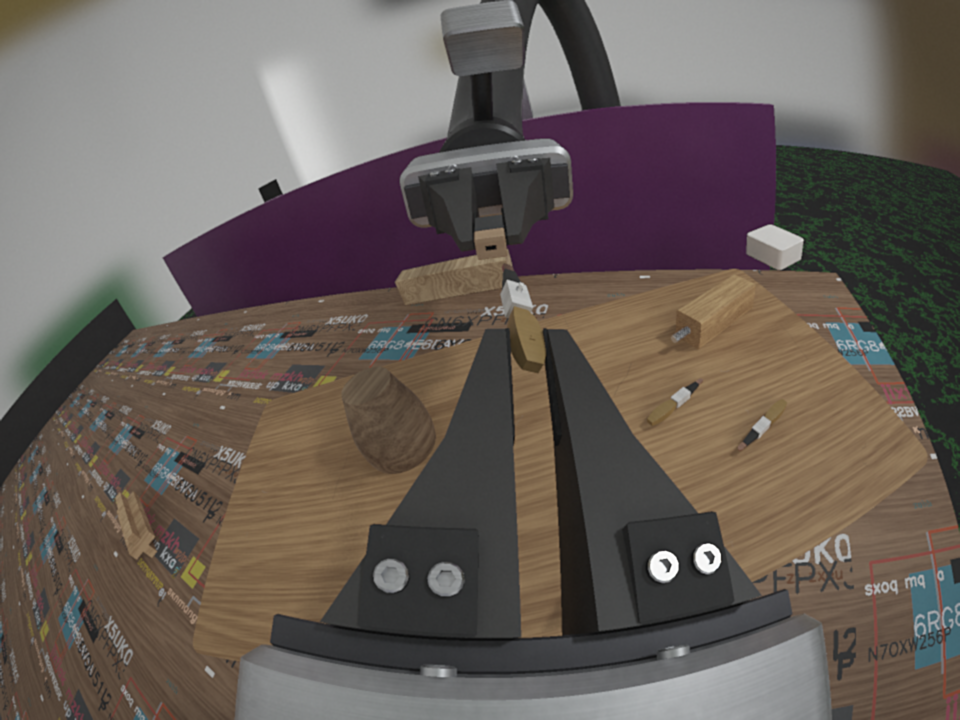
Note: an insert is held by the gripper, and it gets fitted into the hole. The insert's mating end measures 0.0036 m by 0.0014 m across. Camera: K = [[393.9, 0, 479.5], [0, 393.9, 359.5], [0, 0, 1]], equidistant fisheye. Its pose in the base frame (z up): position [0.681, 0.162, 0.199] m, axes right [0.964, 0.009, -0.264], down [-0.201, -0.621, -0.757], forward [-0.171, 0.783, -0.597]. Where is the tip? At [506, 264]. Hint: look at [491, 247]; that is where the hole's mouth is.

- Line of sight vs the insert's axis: 28.1 deg
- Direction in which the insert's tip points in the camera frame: [-0.07, -0.65, 0.75]
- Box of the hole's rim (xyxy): [485, 244, 496, 250]

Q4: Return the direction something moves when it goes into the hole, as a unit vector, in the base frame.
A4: [0.00, 1.00, 0.03]
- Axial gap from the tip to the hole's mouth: 7.0 mm

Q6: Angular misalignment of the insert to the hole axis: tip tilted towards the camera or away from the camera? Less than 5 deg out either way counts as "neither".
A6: neither

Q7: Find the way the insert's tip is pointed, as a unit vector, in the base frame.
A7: [-0.06, 1.00, 0.06]
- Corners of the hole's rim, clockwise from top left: [485, 246], [496, 244], [496, 249], [485, 250]
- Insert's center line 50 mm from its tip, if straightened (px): [517, 353]

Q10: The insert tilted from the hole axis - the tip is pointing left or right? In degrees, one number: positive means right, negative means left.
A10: -3.7

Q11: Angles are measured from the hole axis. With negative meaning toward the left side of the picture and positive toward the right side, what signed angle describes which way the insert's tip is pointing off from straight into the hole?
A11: -3.7°

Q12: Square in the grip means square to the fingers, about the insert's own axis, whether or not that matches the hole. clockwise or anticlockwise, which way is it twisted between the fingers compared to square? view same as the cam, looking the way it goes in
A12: clockwise

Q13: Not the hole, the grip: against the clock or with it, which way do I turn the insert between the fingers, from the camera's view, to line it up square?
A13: against
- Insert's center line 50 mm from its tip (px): [530, 355]

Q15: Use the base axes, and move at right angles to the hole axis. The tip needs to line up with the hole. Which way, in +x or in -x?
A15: -x

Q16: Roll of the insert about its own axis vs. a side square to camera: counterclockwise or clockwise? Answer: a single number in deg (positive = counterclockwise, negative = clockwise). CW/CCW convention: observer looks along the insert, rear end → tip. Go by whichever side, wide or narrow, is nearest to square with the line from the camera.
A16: -35.0

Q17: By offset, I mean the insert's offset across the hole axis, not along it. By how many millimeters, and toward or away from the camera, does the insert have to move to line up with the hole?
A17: 4.1 mm toward the camera.

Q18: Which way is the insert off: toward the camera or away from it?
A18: Away from the camera, 4.1 mm.
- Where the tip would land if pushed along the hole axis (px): [505, 256]

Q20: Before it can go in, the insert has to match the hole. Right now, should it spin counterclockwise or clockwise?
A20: counterclockwise
